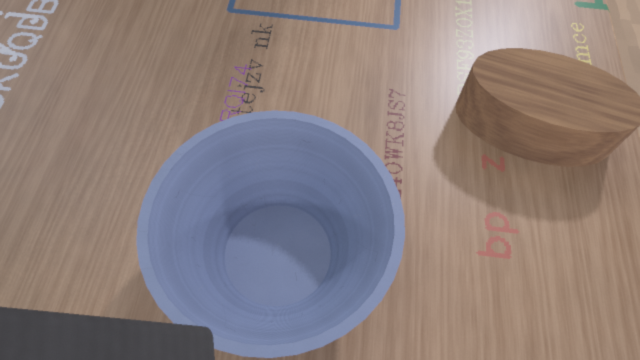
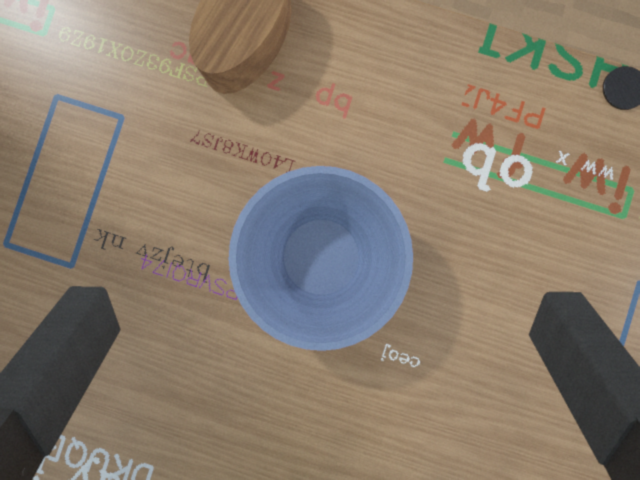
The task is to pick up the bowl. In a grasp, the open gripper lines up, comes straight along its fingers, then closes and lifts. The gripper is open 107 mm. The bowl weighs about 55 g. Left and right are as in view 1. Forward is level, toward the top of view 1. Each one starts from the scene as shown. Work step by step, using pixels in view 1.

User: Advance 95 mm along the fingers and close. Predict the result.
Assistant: Open fingertips: (364, 53) and (455, 359)
Their height above the table: 54 mm
Way in: clear.
Between the pads: nothing. They close 22 mm to the side of it.
Answer: The fingers miss it, and close on air.

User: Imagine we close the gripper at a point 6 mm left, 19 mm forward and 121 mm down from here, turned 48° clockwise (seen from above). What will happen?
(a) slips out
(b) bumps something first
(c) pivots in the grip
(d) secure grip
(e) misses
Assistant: Open fingertips: (128, 318) and (315, 125)
Their height above the table: 11 mm
Way in: clear.
The fingers overlap it by 34 mm from their tips.
They meet a corner or a slope.
That's too steep for friction to hold.
Answer: a

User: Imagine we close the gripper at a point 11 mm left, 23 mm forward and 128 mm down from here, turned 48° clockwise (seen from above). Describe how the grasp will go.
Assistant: Open fingertips: (124, 312) and (305, 127)
Their height above the table: 4 mm
Way in: a finger hits the table at (100, 321).
Answer: A finger hits the table on the way in.
